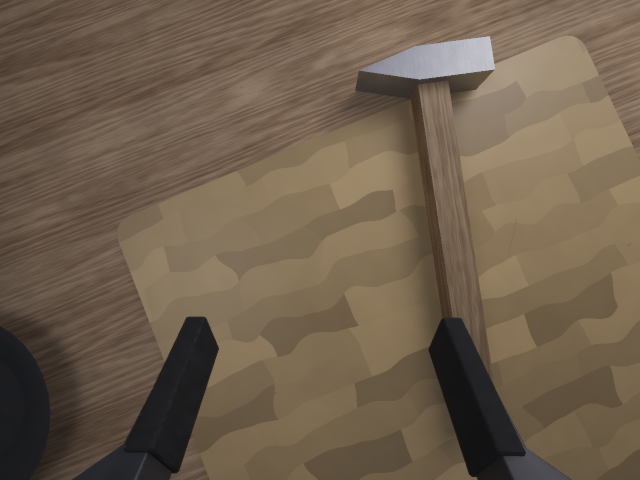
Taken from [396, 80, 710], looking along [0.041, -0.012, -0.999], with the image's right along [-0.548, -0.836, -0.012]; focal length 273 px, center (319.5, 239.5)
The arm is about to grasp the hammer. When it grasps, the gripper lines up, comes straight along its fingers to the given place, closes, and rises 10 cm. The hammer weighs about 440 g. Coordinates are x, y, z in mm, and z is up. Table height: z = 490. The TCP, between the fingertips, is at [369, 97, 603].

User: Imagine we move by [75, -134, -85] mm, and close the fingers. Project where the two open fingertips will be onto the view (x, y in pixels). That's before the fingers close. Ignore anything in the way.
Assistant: [363, 105] and [482, 104]

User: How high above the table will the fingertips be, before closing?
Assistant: 28 mm

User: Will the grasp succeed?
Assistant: No.
